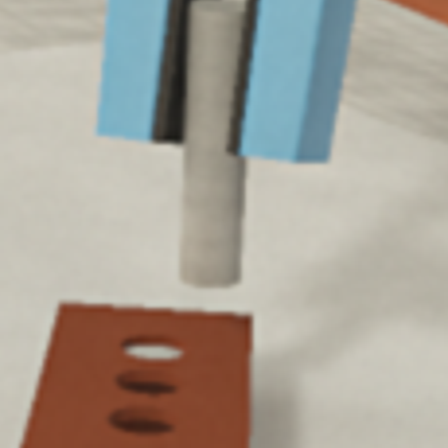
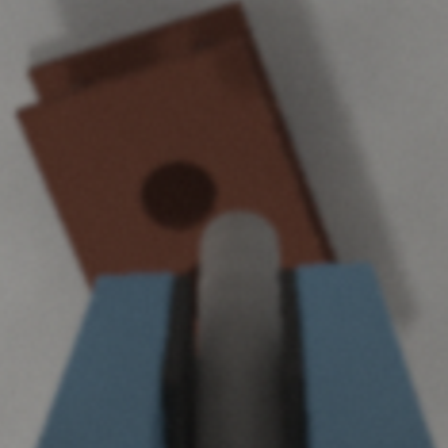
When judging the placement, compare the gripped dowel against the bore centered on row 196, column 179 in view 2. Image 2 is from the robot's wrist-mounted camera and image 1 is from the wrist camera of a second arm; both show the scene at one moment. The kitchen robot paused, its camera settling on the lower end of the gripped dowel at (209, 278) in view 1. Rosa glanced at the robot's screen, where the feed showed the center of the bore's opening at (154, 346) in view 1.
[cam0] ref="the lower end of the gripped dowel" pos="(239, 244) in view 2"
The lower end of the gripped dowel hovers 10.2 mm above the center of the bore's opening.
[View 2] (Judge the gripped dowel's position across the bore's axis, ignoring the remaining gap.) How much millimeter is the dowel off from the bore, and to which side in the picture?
6.7 mm to the right
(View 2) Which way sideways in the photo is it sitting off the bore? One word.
right
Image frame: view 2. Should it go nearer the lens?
No
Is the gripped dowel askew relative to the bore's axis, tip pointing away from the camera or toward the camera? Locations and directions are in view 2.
toward
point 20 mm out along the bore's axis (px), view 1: (163, 199)
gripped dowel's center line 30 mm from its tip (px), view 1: (220, 52)
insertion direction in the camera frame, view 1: [-0.07, 0.96, 0.27]
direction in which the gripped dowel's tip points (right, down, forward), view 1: [-0.05, 0.95, 0.29]
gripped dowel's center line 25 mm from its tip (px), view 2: (240, 423)
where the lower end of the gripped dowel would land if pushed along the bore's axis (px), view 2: (238, 189)
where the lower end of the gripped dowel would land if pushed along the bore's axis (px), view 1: (205, 353)
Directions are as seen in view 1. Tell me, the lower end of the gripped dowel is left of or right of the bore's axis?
right
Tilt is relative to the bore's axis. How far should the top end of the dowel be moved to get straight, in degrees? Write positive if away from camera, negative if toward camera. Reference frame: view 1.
+1.6°
